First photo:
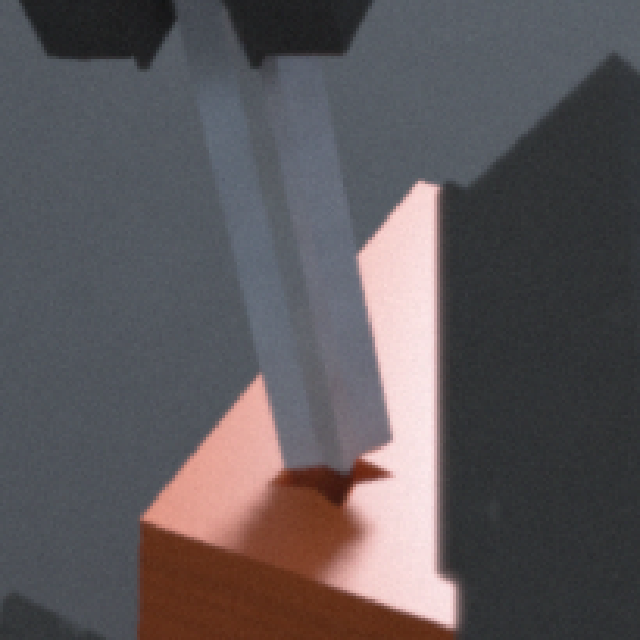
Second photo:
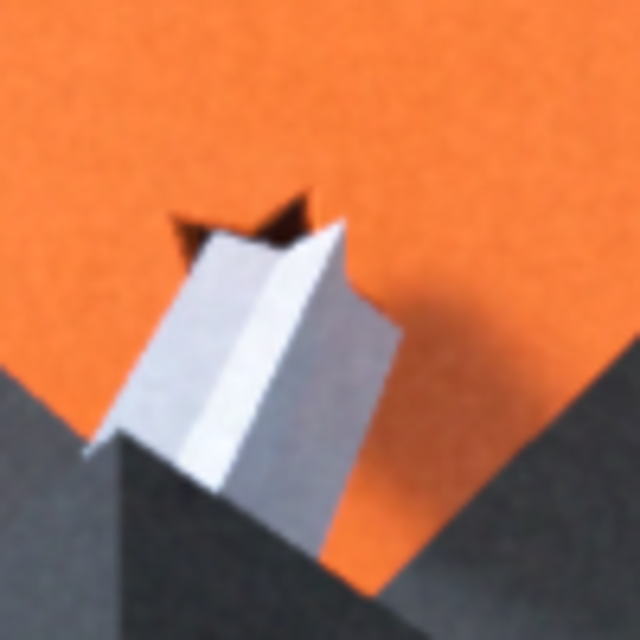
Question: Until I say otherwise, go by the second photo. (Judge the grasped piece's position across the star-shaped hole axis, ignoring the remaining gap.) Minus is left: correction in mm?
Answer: -1.6 mm
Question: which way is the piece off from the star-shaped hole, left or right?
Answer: right
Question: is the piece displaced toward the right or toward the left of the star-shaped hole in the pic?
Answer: toward the right
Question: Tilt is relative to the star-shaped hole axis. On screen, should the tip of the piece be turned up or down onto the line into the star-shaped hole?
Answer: down
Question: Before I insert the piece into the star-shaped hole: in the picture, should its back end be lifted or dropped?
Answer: Lifted
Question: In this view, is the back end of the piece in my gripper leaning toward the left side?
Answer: Yes
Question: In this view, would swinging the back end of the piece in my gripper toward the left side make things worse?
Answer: Yes
